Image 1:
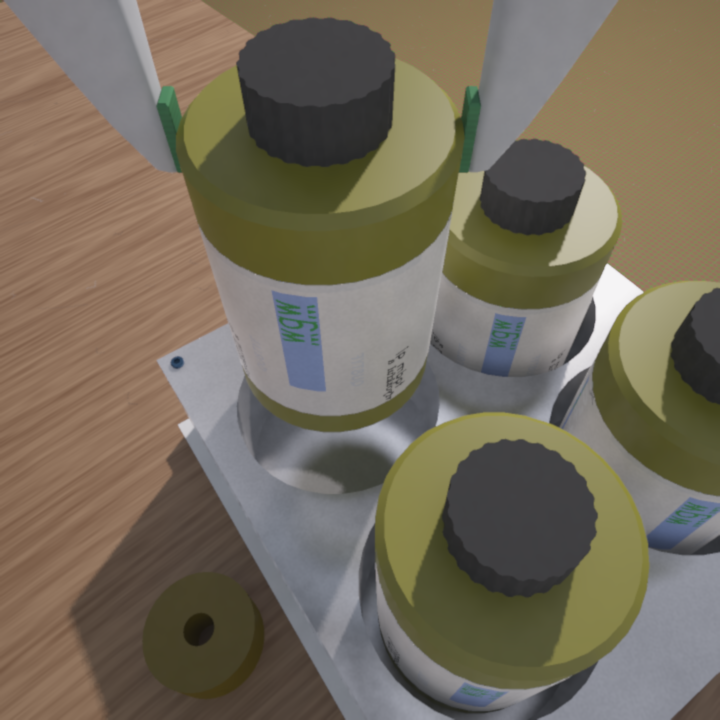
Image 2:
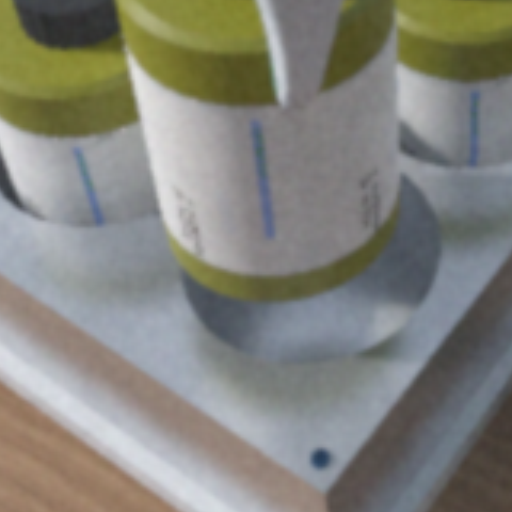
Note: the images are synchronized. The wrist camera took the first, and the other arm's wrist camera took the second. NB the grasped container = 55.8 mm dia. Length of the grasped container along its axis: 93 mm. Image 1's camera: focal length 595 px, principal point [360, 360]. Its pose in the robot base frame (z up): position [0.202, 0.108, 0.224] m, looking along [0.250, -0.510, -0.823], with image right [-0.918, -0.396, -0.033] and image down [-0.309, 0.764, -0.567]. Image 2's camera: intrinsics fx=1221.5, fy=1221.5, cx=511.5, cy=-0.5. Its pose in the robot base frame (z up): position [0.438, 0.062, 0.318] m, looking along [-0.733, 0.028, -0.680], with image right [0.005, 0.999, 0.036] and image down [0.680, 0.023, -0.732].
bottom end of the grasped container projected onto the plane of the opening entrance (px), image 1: [338, 383]
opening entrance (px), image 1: [337, 397]
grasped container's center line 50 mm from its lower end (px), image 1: [327, 235]
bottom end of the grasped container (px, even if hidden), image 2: [285, 211]
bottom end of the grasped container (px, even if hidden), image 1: [334, 353]
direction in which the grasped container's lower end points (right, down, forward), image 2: [-0.05, 0.76, 0.65]
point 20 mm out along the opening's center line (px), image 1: [333, 363]
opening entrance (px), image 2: [312, 247]
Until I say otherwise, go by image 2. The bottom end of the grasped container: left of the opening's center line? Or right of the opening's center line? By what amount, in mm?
left, 5.4 mm
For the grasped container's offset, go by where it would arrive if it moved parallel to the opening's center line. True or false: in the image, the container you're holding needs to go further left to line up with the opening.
False
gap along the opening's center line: 17.4 mm
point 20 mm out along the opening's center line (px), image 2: [306, 198]
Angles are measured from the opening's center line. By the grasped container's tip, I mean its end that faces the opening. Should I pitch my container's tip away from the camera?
Yes.
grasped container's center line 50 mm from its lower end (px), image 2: [267, 62]
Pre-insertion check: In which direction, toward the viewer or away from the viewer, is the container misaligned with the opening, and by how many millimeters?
Toward the viewer, 0.9 mm
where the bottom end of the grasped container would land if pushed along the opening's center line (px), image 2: [291, 254]
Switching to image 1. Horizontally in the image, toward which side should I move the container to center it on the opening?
The left.
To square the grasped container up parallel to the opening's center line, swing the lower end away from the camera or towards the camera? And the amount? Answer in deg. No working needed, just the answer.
towards, 2°
